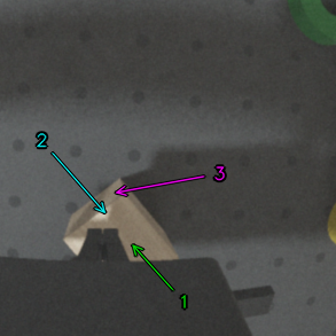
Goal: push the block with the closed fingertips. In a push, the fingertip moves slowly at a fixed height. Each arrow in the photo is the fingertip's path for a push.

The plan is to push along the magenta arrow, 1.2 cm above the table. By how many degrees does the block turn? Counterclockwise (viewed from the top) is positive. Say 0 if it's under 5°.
39

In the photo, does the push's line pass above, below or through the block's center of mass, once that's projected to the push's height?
Above it

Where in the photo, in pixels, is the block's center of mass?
(119, 235)

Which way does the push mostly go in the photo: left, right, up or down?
left

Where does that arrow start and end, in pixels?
From (204, 176) to (116, 192)
